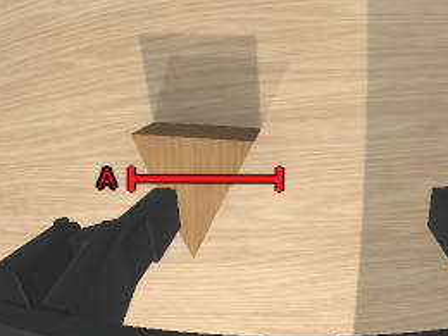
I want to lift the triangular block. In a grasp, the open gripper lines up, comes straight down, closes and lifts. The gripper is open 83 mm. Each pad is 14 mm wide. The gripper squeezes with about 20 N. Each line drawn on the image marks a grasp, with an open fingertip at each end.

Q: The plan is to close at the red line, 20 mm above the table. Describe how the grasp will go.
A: It's held firmly, and lifts cleanly.
